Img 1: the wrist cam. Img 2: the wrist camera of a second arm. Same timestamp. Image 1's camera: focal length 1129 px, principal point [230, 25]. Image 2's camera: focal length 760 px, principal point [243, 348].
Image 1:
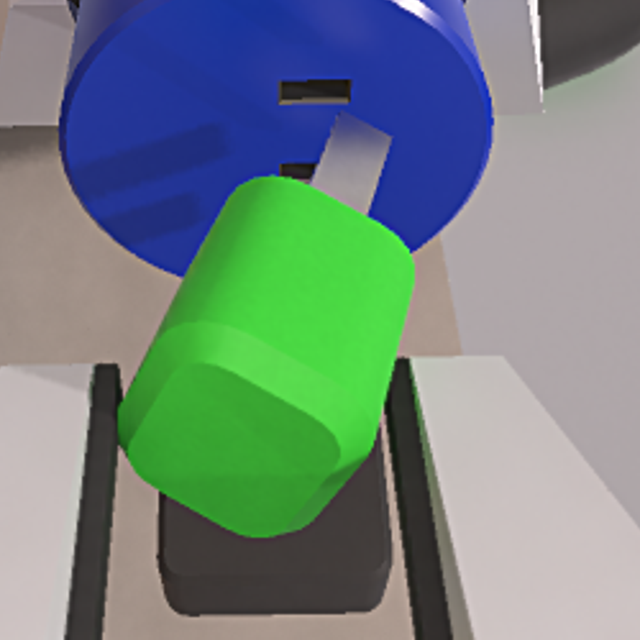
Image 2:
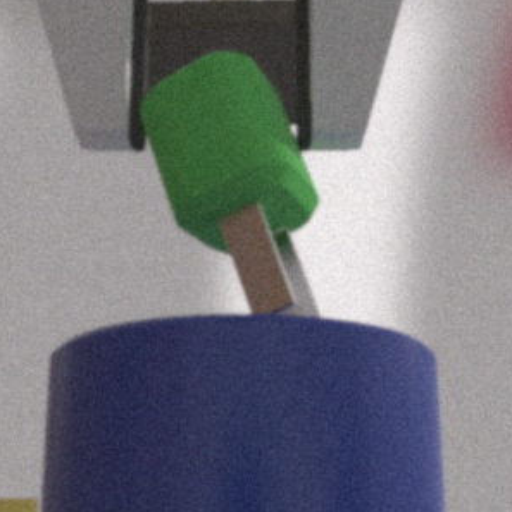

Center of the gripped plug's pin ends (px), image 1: [340, 164]
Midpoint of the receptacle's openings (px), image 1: [313, 133]
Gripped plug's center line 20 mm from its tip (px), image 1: [293, 285]
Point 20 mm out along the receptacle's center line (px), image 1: [326, 261]
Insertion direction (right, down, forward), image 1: [0.00, -0.58, 0.81]
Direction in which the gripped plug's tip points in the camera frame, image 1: [0.31, -0.49, 0.81]
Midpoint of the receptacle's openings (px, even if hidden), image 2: [274, 365]
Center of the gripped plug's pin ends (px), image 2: [291, 322]
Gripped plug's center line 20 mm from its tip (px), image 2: [248, 206]
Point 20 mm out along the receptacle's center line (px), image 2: [273, 233]
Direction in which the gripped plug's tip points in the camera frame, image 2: [0.31, 0.91, -0.29]
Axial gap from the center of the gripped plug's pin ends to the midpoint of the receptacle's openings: 6.6 mm
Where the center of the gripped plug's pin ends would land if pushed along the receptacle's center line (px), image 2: [291, 367]
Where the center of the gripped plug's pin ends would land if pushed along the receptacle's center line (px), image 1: [335, 126]
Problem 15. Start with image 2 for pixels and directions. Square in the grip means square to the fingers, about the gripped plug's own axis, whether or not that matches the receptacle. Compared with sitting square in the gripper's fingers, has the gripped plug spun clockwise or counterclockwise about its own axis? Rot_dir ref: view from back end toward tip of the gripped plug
Clockwise
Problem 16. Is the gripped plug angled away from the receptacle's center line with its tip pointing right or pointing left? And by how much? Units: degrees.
Right, 18 degrees
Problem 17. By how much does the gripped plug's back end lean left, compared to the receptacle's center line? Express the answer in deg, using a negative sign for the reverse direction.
18
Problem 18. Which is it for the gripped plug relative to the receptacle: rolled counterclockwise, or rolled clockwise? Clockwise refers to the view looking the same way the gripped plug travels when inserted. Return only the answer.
Clockwise
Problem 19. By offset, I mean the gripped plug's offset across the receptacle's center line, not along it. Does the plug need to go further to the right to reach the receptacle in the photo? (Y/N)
N
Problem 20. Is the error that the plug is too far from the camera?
Yes
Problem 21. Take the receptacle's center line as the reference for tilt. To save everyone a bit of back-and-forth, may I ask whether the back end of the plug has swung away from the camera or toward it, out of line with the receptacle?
Away
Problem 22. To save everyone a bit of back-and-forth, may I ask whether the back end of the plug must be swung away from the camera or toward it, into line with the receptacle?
Toward
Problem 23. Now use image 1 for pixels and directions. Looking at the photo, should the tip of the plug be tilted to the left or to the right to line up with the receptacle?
To the left.
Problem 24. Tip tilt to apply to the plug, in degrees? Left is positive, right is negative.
+17°
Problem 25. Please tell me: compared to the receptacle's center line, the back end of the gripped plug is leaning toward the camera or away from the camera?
Toward
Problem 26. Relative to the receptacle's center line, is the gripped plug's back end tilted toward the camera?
Yes
